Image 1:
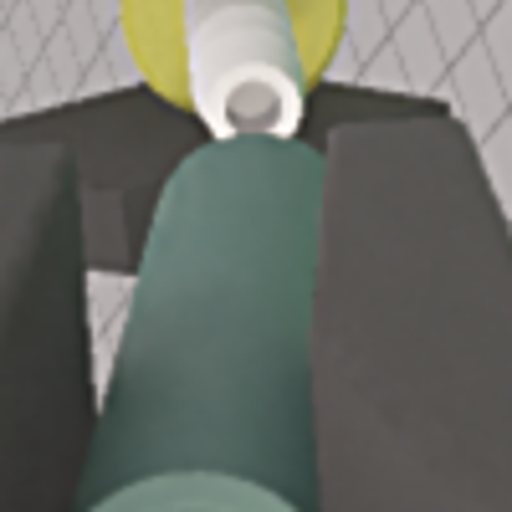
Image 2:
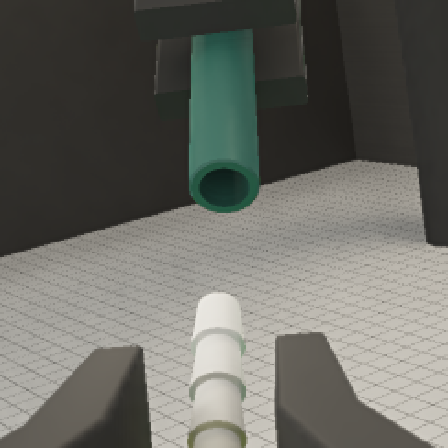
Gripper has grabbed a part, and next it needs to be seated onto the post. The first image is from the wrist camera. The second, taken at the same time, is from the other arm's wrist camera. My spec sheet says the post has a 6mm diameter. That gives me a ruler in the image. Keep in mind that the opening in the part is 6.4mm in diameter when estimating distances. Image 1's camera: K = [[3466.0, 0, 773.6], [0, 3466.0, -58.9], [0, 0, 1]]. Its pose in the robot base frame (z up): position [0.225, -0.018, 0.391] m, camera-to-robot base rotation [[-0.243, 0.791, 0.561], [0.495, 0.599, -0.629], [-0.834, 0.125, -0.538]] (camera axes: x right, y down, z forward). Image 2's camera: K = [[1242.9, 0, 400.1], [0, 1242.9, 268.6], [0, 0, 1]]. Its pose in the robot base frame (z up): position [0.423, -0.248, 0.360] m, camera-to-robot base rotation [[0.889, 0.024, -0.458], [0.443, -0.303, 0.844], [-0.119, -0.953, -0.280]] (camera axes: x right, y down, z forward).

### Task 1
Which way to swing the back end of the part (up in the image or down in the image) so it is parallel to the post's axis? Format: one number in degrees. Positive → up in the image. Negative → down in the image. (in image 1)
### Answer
0
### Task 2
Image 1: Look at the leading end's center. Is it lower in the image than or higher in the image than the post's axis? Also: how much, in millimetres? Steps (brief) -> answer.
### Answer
Leading end at [256, 227], post at [253, 108]
Gap along the axis ≈ 22.8 mm
Pushed straight on, it lands at [239, 122]
Its miss has a component of 14.1 px down in the image
Scale that way ≈ 18.99 px/mm
Offset = 14.1 / 18.99 = 0.7 mm
Answer: lower, 0.7 mm
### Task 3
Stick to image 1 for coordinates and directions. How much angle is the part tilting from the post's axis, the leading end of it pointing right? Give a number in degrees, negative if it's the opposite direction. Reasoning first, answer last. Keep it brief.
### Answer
Leading end at [256, 227]
30 mm back along its center line: [223, 428]
If it were straight, that would be at [288, 421]
The difference has a component of 65.8 px left
At about 27.53 px/mm, that's 65.8 / 27.53 = 2.4 mm
Its back end leans asin(2.4 / 30) = 5° that way, so its leading end points right
Answer: +5
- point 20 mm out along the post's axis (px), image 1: [270, 197]
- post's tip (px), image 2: [218, 308]
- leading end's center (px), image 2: [224, 187]
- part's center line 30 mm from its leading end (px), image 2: [222, 57]
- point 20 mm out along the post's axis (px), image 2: [219, 206]
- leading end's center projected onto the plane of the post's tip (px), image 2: [223, 302]
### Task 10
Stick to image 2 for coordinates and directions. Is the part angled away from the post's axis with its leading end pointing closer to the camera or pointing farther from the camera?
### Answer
farther
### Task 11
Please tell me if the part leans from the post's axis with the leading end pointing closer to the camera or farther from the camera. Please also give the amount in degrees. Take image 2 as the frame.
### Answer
farther, 5°
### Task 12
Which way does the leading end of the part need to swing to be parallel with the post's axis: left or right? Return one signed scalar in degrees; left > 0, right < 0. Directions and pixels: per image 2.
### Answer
+1
